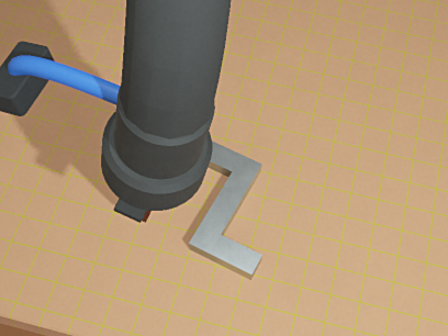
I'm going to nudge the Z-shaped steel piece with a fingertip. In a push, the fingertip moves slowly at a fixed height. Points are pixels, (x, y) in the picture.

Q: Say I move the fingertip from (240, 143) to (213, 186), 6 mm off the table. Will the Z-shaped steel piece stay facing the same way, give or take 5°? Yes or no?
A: No
